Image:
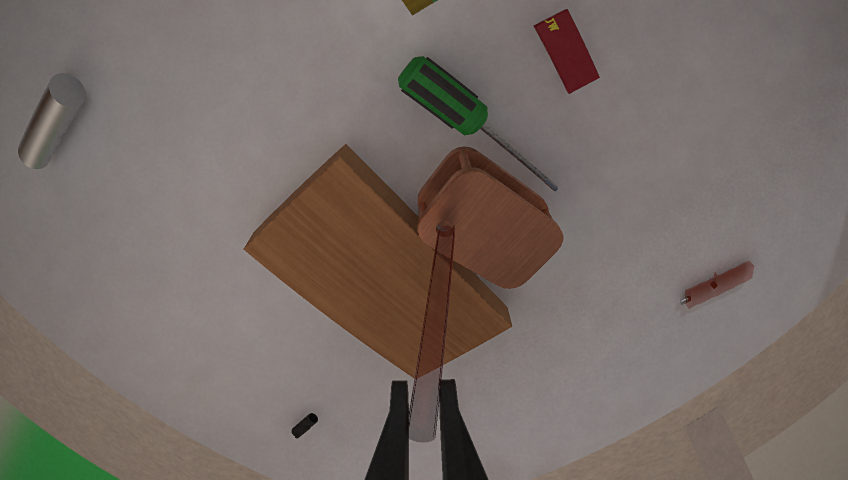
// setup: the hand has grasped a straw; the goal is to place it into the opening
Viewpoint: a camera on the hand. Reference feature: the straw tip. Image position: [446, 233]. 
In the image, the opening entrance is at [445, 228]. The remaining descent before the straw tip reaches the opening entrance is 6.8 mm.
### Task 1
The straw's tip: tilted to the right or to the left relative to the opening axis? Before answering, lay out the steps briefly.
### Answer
Tip at [446, 233]
50 mm back along its center line: [438, 299]
If it were straight, that would be at [454, 299]
The difference has a component of 15.9 px to the left
At about 2.48 px/mm, that's 15.9 / 2.48 = 6.4 mm
Its back end leans asin(6.4 / 50) = 7° that way, so its tip points to the right
=> Right

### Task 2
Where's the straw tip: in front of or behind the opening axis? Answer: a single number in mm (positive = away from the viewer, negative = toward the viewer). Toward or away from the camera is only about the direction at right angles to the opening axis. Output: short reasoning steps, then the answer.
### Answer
Tip at [446, 233], opening at [445, 228]
Gap along the axis ≈ 6.8 mm
Pushed straight in, it lands at [445, 226]
Its miss has a component of 2.9 px toward the viewer
Scale that way ≈ 1.64 px/mm
Offset = 2.9 / 1.64 = 1.8 mm
=> -1.8

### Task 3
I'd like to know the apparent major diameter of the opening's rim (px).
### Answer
19 px

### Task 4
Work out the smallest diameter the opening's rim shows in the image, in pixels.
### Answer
16 px

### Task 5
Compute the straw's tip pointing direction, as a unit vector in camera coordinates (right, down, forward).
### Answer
[0.11, -0.55, 0.83]

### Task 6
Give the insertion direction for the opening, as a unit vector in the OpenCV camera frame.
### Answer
[-0.02, -0.55, 0.84]

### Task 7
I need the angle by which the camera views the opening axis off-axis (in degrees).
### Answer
32 degrees

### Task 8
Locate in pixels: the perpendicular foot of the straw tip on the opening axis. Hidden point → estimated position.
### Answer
[446, 236]
